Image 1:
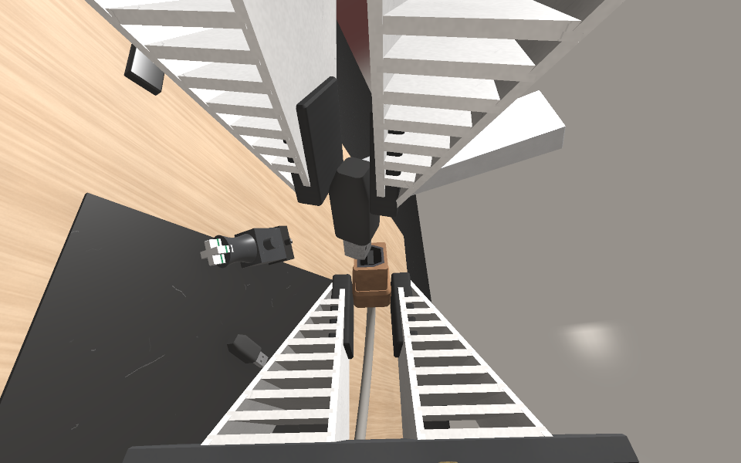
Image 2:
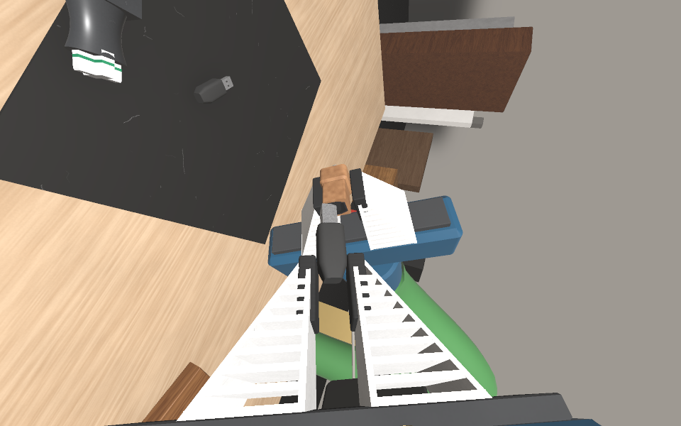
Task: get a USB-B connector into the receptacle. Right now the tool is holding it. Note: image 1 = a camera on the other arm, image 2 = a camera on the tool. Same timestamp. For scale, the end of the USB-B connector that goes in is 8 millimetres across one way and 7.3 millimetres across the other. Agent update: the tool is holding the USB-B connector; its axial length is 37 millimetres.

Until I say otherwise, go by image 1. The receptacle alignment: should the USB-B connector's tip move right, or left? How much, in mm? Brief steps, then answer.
Leading end at [358, 250], receptacle at [370, 255]
Gap along the axis ≈ 0.5 mm
Pushed straight in, it lands at [358, 251]
Its miss has a component of 11.3 px left
Scale that way ≈ 2.75 px/mm
Offset = 11.3 / 2.75 = 4.1 mm
Answer: 4.1 mm right
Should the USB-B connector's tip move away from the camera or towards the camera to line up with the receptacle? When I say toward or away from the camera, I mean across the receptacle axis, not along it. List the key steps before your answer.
Image 1: leading end at [358, 250], receptacle at [370, 255]
Image 2: leading end at [328, 208], receptacle at [337, 208]
Let g be the gap along the axis, d the offset away from image 1's camera, and s the offset to the right in image 1
s ≈ -4.1 mm
In image 1 it looks 1.9 mm out along the axis: 0.64 g + 0.77 d + 0.03 s = 1.9
In image 2 it looks -0.3 mm out along the axis: 0.78 g - 0.6 d - 0.16 s = -0.3
Solving: g = 0.5 mm, d = 2.2 mm
Answer: Towards
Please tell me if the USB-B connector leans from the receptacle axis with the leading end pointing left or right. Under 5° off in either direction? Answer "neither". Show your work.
Leading end at [358, 250]
30 mm back along its center line: [355, 187]
If it were straight, that would be at [353, 181]
The difference has a component of 1.9 px right
At about 3.55 px/mm, that's 1.9 / 3.55 = 0.5 mm
Its tail end leans asin(0.5 / 30) = 1° that way, so its leading end points left
Answer: neither
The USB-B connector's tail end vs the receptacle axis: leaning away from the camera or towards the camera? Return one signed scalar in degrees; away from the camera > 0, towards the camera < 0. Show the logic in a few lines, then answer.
If it were straight, the USB-B connector would be seen about 41° from end-on
It's seen about 36° from end-on
Its tail end leans 41 - 36 = 5° towards the camera, so its leading end points away from the camera
Answer: -5
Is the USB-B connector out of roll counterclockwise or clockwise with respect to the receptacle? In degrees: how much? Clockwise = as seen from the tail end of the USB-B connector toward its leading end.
26° clockwise
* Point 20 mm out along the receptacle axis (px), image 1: [369, 213]
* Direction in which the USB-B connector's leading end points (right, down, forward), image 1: [0.00, 0.64, 0.76]
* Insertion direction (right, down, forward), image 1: [0.03, 0.71, 0.71]
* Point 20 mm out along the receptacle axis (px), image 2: [338, 242]
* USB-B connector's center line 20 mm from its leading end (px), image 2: [330, 244]
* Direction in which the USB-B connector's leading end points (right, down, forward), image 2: [-0.08, -0.84, 0.54]
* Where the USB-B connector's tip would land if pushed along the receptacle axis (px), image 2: [328, 207]
